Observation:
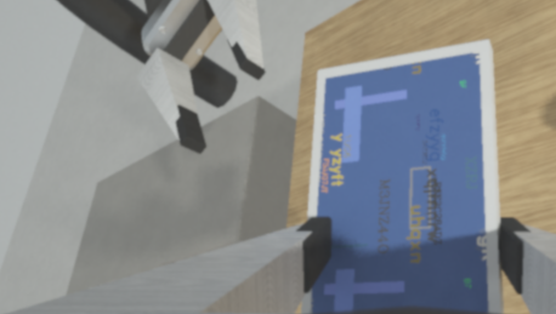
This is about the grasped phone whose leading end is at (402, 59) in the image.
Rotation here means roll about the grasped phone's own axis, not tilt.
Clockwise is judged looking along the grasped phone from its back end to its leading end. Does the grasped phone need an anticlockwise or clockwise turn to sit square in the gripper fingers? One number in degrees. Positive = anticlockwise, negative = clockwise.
-18
